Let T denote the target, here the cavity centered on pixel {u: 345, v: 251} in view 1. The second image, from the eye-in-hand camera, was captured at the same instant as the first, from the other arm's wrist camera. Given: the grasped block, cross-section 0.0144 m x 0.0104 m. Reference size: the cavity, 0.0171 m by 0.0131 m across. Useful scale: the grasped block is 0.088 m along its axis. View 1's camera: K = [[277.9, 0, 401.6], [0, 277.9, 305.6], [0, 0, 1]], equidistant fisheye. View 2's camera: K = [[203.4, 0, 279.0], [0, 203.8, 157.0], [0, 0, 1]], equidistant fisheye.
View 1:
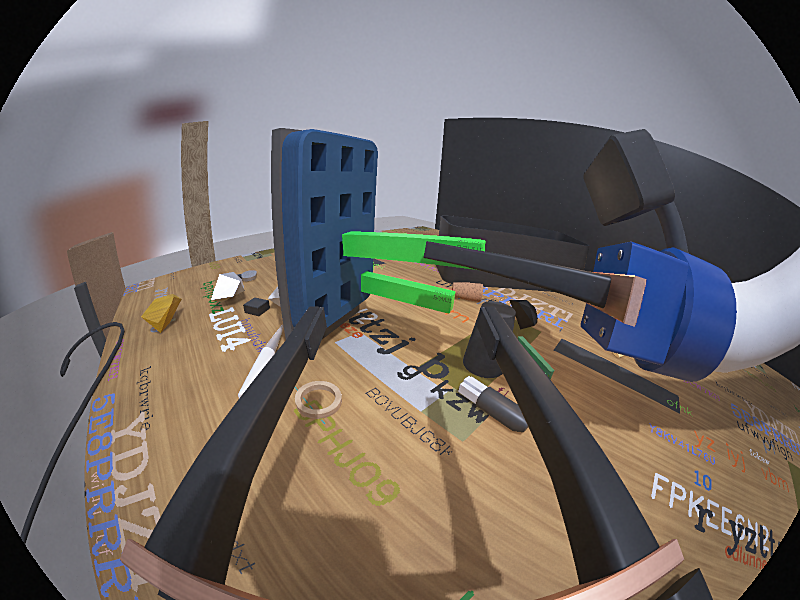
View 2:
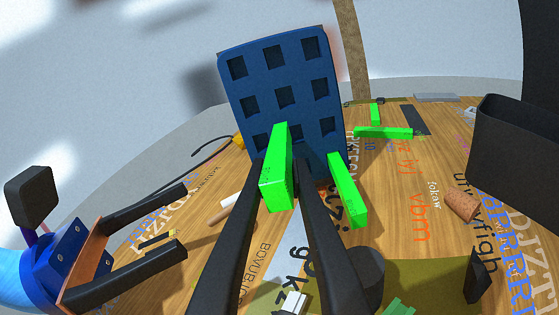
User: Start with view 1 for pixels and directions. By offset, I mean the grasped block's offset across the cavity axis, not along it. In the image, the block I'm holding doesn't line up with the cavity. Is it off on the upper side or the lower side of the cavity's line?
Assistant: upper
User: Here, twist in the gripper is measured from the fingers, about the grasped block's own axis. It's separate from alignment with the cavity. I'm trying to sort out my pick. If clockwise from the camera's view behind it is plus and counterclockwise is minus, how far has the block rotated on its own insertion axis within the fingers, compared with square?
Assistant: -16°
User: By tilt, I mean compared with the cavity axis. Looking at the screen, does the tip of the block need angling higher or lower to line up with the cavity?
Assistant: Higher
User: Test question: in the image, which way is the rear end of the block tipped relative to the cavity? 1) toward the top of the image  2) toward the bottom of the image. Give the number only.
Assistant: 1
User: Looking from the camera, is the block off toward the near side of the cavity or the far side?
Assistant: Near side
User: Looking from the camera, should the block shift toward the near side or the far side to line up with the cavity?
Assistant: Far side
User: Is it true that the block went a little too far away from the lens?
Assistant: No
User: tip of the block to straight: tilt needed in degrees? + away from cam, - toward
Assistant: -3°
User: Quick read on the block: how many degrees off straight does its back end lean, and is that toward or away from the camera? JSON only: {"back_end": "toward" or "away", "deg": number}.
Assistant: {"back_end": "toward", "deg": 3}
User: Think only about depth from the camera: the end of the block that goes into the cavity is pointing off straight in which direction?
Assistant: Away from the camera
